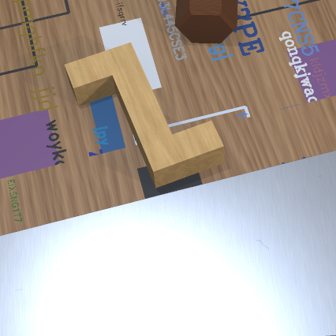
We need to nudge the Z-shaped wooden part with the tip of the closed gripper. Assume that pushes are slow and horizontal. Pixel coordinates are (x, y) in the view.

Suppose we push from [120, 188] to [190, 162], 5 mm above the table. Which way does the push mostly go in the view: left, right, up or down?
right

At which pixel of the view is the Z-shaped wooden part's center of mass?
[143, 113]

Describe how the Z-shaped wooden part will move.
It slides, and turns counterclockwise by about 25° (seen from above).
